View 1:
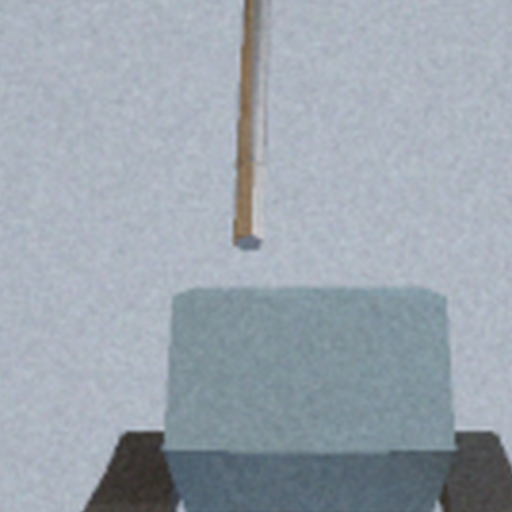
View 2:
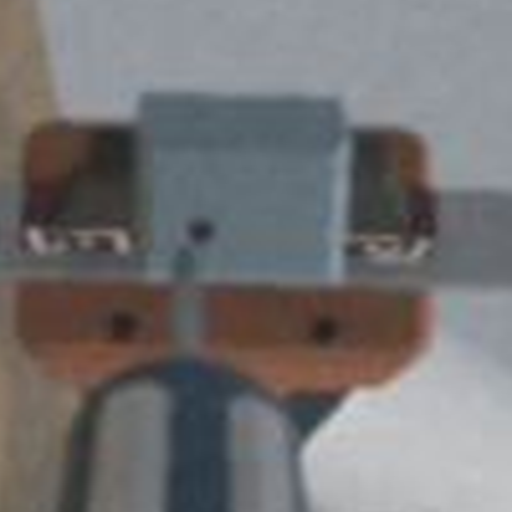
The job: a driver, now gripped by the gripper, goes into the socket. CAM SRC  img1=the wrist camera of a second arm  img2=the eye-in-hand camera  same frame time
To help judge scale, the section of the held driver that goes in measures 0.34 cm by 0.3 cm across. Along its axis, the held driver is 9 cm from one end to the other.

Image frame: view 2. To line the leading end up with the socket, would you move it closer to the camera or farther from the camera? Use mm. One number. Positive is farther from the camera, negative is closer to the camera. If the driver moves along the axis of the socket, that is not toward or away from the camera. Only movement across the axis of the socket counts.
0.4

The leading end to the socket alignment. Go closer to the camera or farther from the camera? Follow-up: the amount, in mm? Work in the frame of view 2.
farther, 0.4 mm

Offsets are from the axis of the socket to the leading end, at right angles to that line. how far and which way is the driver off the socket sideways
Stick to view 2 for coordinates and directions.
1.4 mm left

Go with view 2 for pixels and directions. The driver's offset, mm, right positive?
-1.4 mm

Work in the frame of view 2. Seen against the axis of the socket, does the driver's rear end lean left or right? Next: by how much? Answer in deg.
0°

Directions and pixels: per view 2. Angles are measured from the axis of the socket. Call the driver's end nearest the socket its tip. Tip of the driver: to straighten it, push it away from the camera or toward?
Toward

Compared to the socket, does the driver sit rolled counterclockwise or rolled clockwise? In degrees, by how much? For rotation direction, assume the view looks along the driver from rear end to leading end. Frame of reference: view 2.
Hard to tell from this view: probably between 40° clockwise and 7° counterclockwise. I'd look again from closer, or from another side.
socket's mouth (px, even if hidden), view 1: [259, 313]
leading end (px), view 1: [247, 244]
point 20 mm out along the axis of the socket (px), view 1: [263, 154]
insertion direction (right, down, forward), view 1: [0.00, 0.88, -0.48]
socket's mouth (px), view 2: [198, 232]
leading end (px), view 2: [187, 255]
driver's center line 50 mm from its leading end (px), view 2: [182, 453]
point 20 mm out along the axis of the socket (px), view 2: [198, 298]
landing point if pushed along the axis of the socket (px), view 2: [187, 228]
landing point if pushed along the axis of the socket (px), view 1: [245, 315]

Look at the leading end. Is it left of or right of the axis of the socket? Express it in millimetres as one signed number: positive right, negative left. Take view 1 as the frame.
-1.4

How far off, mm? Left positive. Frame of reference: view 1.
1.4 mm
